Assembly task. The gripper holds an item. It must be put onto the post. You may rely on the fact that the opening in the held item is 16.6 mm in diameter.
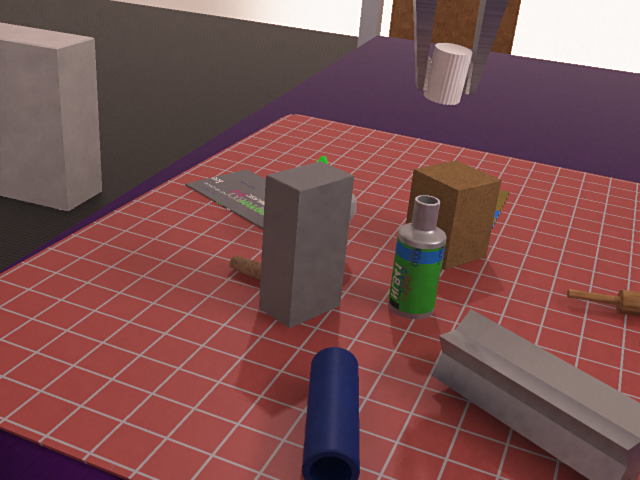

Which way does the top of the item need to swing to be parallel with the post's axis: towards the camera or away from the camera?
away

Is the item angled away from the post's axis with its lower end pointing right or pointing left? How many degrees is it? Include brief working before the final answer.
Lower end at (441, 97)
30 mm back along its center line: (453, 49)
If it were straight, that would be at (449, 47)
The difference has a component of 4.4 px right
At about 1.72 px/mm, that's 4.4 / 1.72 = 2.6 mm
Its top leans asin(2.6 / 30) = 5° that way, so its lower end points left
Answer: left, 5°

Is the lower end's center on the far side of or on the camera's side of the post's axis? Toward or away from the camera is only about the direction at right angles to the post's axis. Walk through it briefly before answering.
Lower end at (441, 97), post at (427, 200)
Gap along the axis ≈ 63.9 mm
Pushed straight on, it lands at (426, 195)
Its miss has a component of 4.4 px away from the camera
Scale that way ≈ 0.58 px/mm
Offset = 4.4 / 0.58 = 7.6 mm
Answer: far side

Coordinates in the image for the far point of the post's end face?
(428, 195)

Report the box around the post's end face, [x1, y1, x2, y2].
[415, 195, 440, 205]

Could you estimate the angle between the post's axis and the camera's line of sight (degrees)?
68°

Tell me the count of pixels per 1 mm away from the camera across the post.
0.6
